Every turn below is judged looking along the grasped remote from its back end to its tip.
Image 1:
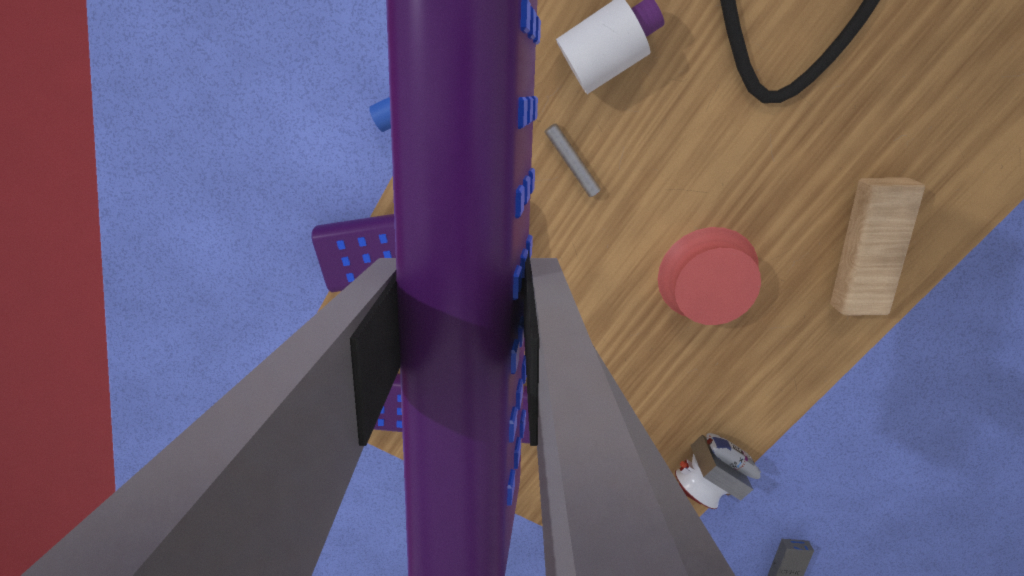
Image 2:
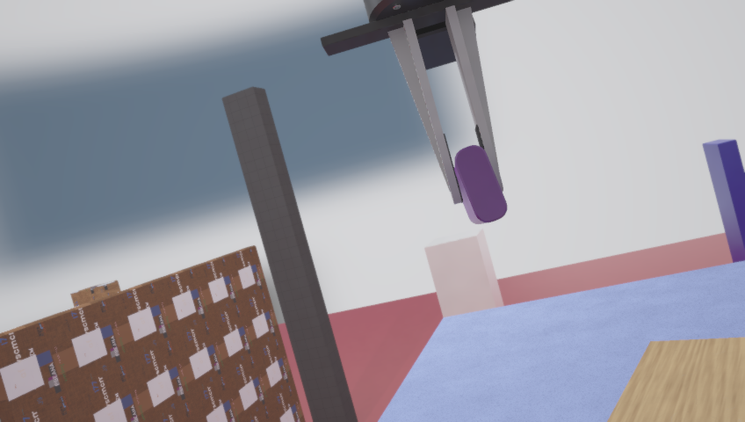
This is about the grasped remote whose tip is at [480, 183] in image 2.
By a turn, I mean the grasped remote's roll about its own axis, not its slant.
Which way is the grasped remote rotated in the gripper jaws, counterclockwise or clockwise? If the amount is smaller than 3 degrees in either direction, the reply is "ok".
clockwise
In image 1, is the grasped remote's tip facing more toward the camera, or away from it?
away
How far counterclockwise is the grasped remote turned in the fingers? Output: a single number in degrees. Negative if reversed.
-6.5
